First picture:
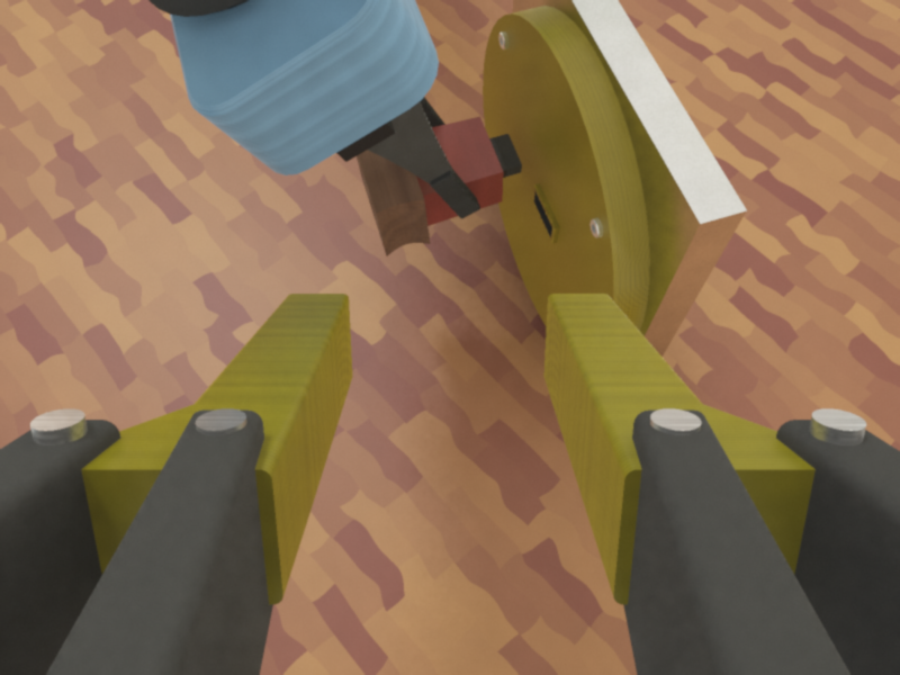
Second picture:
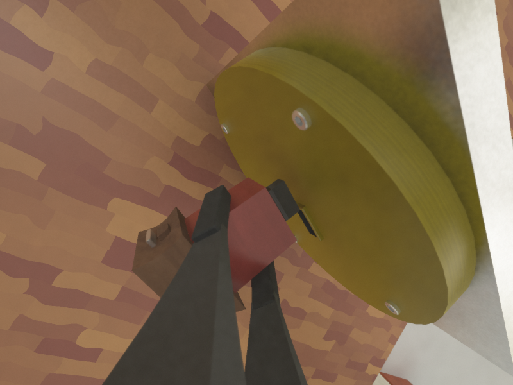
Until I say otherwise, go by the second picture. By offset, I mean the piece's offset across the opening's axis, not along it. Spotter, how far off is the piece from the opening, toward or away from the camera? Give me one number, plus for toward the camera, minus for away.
+20.2 mm
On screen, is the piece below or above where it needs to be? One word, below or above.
above
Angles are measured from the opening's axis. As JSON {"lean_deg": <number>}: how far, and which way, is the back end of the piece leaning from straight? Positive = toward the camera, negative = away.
{"lean_deg": -2}
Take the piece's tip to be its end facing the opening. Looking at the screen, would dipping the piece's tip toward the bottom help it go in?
No
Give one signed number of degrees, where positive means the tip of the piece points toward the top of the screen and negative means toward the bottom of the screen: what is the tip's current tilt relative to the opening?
-2
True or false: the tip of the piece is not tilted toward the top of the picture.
True
